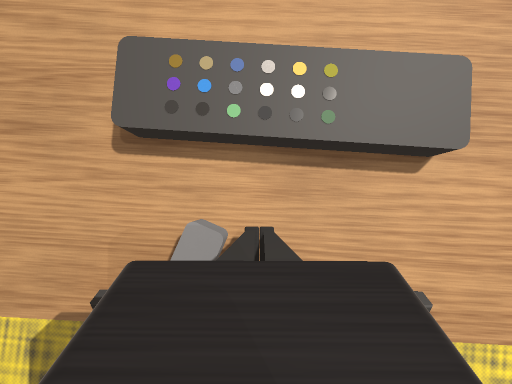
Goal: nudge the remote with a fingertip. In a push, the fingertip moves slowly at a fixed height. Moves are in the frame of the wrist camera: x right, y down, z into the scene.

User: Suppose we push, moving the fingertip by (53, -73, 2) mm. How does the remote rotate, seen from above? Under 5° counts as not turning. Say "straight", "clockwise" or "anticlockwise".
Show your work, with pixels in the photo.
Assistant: The push goes from (259, 231) to (357, 96).
In the photo, it goes mostly up.
The center of mass is at (287, 99).
The push's line passes right of the center of mass.
Pushing up, right of the center of mass, turns it counterclockwise.
Answer: anticlockwise

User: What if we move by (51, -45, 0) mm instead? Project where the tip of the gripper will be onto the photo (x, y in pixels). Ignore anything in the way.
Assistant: (355, 146)

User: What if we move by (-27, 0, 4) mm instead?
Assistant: (209, 230)

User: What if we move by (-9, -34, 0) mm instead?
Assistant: (242, 167)
